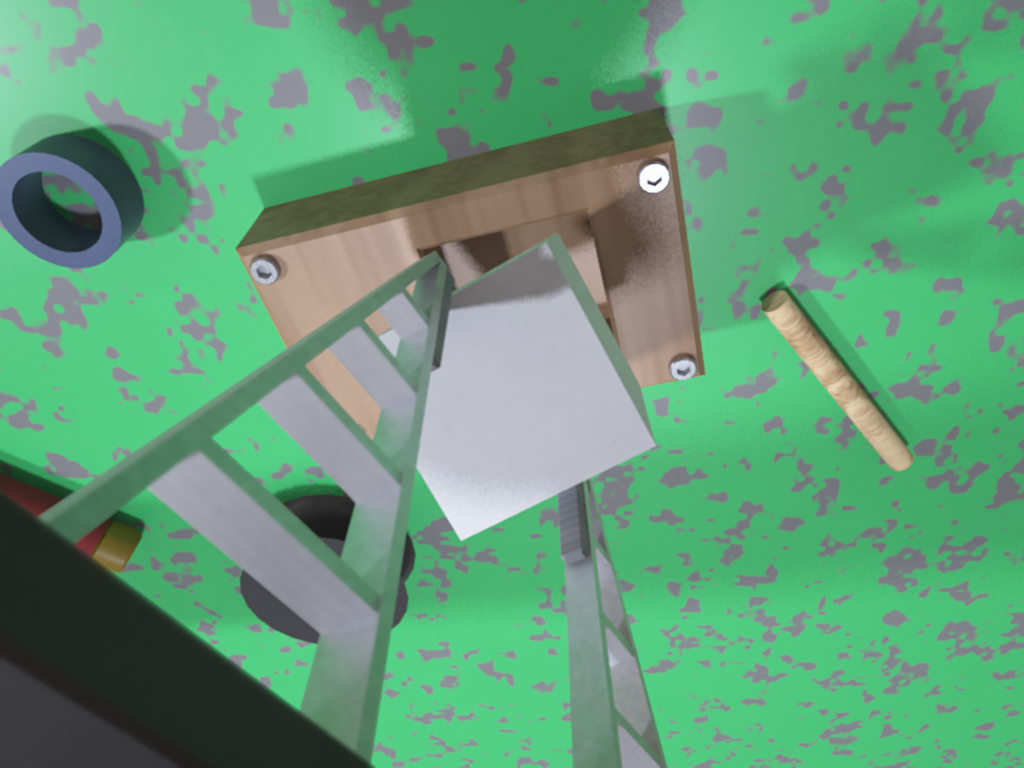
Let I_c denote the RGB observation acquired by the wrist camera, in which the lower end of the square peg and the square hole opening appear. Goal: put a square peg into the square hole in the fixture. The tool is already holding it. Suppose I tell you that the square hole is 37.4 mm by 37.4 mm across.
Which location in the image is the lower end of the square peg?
(523, 351)
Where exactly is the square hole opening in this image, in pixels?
(524, 305)
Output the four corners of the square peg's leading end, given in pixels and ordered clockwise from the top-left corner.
(408, 316), (557, 232), (640, 385), (492, 460)
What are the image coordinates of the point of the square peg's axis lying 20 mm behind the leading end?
(513, 372)
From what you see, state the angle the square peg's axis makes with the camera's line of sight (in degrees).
12
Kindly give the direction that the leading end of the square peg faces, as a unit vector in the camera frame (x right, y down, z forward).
[0.10, -0.24, 0.97]
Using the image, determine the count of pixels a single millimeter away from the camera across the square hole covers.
3.8
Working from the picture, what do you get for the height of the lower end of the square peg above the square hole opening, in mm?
23
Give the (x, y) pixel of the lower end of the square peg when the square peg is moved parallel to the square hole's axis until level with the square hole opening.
(523, 297)
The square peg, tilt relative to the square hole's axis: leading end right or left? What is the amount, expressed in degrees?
5 deg right
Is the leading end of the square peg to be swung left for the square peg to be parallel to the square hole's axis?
Yes
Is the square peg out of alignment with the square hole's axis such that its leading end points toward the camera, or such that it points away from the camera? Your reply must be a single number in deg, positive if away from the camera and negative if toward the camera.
+22
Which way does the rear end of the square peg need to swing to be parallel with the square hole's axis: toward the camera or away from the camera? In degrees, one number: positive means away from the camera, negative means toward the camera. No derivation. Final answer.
+22
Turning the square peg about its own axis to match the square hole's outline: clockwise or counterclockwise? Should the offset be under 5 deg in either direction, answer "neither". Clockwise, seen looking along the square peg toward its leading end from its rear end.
Clockwise
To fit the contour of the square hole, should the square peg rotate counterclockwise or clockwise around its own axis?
Clockwise
